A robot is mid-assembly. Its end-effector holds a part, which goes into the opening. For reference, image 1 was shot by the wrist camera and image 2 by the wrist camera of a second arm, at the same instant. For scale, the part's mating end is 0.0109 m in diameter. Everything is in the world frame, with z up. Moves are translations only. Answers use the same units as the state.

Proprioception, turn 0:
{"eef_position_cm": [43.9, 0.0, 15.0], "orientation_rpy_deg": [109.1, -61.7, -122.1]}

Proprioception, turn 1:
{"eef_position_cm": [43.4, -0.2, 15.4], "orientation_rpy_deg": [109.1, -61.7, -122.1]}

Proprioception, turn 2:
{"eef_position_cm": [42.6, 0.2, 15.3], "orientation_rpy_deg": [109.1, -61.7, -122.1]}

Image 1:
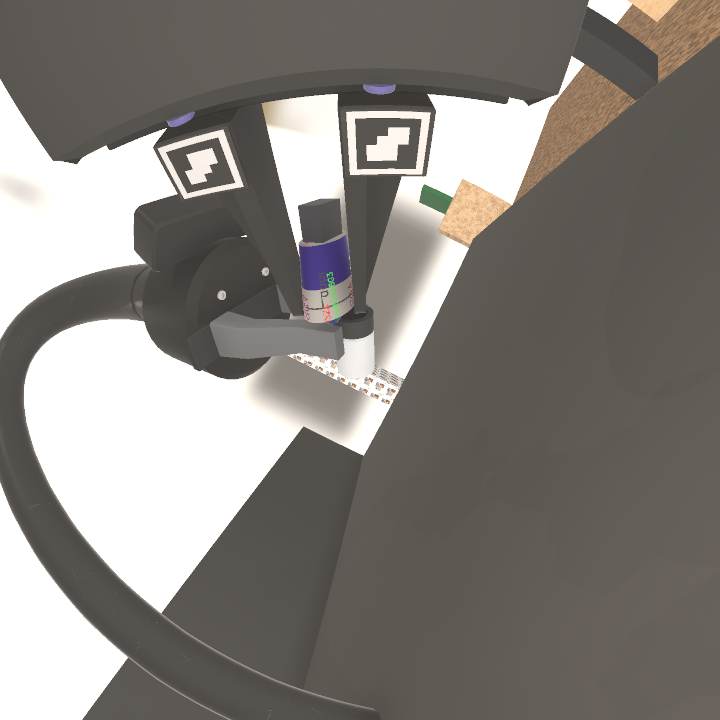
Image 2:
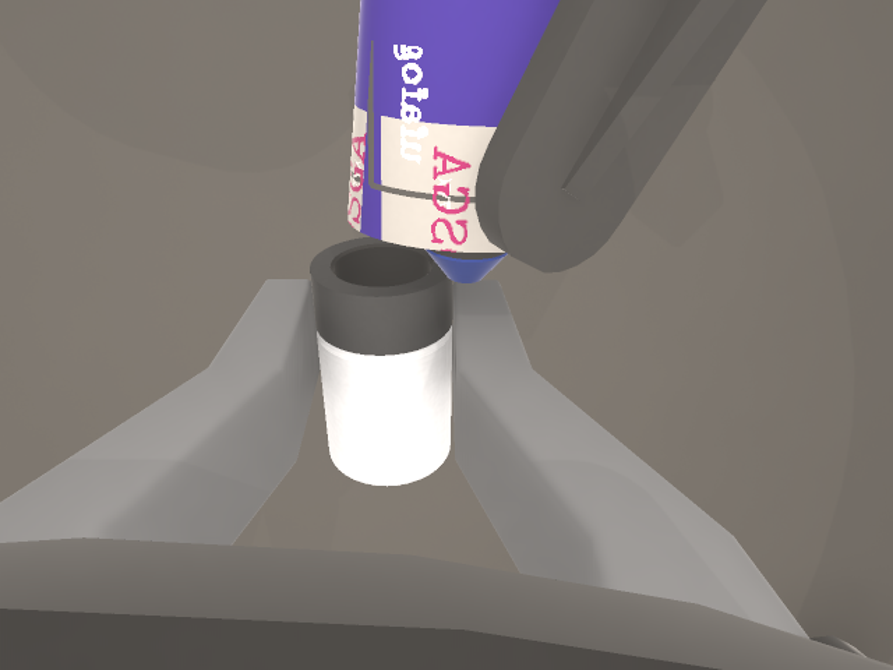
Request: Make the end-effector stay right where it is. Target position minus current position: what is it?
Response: [0.0, 0.0, 0.0]
